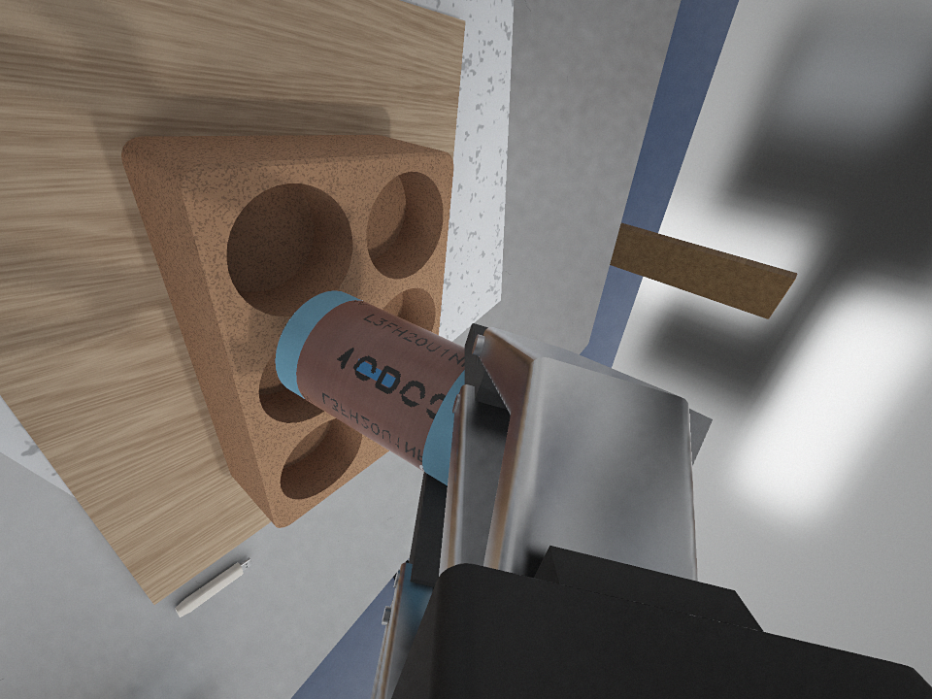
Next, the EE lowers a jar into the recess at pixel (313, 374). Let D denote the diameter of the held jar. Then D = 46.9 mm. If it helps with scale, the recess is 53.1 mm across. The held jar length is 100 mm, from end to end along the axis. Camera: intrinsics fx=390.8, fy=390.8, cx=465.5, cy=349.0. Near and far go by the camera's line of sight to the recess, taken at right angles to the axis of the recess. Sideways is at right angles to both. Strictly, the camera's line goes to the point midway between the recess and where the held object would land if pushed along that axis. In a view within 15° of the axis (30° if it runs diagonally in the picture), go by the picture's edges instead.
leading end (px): (319, 341)
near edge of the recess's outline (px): (276, 350)
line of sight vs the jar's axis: 51°
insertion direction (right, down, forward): [-0.78, -0.43, 0.46]
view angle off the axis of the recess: 47°
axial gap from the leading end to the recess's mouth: 11 mm
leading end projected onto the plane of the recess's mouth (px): (305, 330)
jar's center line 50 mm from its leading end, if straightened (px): (401, 397)
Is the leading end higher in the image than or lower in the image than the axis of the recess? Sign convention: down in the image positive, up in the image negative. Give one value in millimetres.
-14
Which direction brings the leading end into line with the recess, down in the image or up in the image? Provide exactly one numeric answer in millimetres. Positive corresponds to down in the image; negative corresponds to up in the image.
14
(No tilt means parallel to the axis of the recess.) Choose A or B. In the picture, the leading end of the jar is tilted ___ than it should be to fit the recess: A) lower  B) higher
A
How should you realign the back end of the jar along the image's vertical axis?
Tilt it down
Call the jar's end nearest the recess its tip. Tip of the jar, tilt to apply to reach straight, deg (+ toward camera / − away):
-6°
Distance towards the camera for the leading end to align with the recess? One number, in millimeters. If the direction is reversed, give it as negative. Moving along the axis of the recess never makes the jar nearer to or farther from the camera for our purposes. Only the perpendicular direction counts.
-22
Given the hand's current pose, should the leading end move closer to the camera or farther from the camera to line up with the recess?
farther
